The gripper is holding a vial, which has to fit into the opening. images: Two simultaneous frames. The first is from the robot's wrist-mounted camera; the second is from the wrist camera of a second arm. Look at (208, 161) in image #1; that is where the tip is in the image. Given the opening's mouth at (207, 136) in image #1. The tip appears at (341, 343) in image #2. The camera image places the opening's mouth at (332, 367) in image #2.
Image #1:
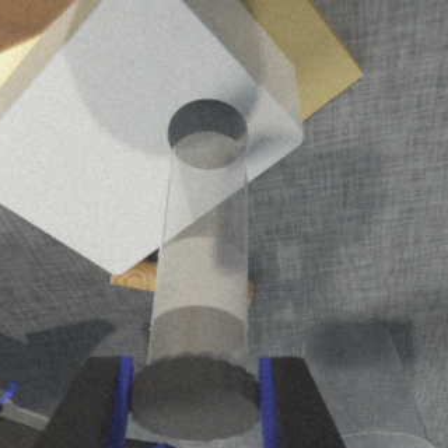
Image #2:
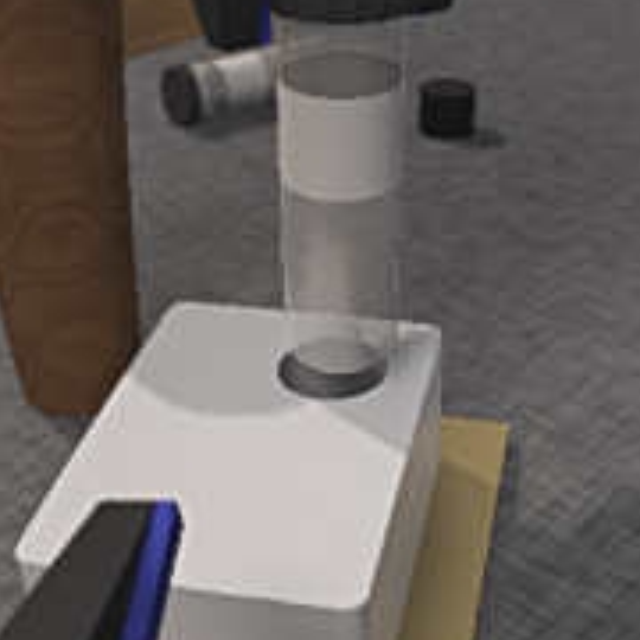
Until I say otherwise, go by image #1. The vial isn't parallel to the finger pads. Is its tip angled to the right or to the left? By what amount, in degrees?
2 degrees right
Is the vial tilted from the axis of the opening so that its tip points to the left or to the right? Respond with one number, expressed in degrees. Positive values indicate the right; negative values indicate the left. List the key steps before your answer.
Tip at (208, 161)
50 mm back along its center line: (199, 324)
If it were straight, that would be at (205, 315)
The difference has a component of 5.0 px to the left
At about 4.89 px/mm, that's 5.0 / 4.89 = 1.0 mm
Its rear end leans asin(1.0 / 50) = 1° that way, so its tip points to the right
So: +1
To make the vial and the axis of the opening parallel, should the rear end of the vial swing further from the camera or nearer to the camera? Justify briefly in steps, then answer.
Tip at (208, 161)
50 mm back along its center line: (199, 324)
If it were straight, that would be at (205, 315)
The difference has a component of 9.7 px further from the camera
At about 3.01 px/mm, that's 9.7 / 3.01 = 3.2 mm
Its rear end leans asin(3.2 / 50) = 4° that way, so its tip points nearer to the camera
So: Nearer
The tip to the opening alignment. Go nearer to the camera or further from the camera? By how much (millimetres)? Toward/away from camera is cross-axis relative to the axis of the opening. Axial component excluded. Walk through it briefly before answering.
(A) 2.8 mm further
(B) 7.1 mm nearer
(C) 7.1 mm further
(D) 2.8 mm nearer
Image #1: tip at (208, 161), opening at (207, 136)
Image #2: tip at (341, 343), opening at (332, 367)
Let g be the gap along the axis, d the offset away from image #1's camera, and s the offset to the right in image #1
s ≈ 0.3 mm
In image #1 it looks 6.1 mm out along the axis: 0.56 g + 0.83 d = 6.1
In image #2 it looks 4.4 mm out along the axis: 0.83 g - 0.48 d + 0.28 s = 4.4
Solving: g = 6.8 mm, d = 2.8 mm
So: D
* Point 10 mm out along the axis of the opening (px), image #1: (207, 160)
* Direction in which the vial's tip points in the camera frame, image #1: [0.02, -0.84, 0.54]
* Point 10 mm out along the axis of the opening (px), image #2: (331, 322)
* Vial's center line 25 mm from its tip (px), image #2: (340, 223)
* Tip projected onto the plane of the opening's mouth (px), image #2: (342, 374)
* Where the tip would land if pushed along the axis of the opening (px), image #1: (209, 145)
